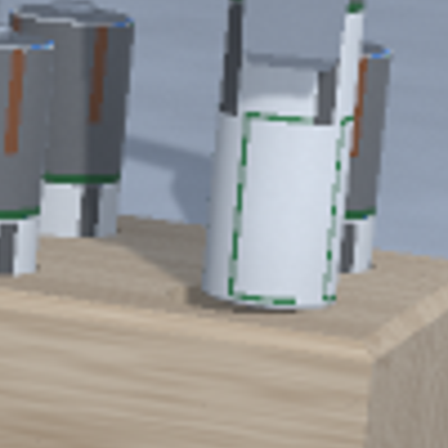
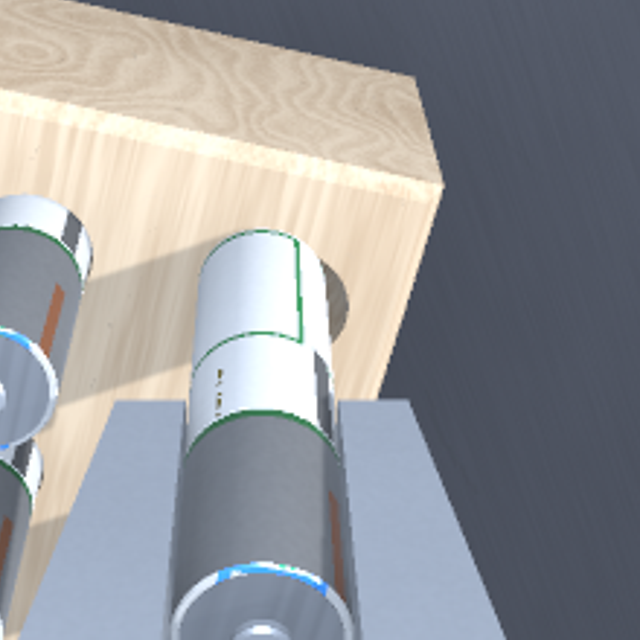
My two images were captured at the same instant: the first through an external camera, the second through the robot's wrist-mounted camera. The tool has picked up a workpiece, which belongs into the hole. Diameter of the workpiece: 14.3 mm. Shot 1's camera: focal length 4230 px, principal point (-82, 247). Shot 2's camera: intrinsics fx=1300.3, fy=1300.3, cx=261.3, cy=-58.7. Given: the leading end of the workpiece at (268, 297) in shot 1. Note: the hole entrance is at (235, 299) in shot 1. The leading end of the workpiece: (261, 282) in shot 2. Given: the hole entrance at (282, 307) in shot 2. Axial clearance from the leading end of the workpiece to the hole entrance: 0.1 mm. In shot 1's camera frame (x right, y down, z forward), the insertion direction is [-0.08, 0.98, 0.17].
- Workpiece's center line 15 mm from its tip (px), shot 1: (281, 158)
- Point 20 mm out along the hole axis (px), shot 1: (253, 112)
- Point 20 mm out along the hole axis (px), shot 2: (286, 421)
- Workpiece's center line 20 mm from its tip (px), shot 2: (261, 394)
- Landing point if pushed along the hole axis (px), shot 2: (261, 281)
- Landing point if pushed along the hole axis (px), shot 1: (267, 298)

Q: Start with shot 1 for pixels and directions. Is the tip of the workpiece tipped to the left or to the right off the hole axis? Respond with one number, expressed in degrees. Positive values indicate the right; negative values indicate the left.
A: 0

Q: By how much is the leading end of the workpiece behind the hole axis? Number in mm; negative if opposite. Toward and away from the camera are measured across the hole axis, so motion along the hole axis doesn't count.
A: 2.4

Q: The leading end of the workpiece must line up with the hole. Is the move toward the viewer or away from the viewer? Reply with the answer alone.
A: Toward

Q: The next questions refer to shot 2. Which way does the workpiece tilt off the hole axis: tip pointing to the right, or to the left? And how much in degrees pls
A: 0 degrees

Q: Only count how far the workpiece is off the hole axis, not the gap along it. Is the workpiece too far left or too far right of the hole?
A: left

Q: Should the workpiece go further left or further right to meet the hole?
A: right
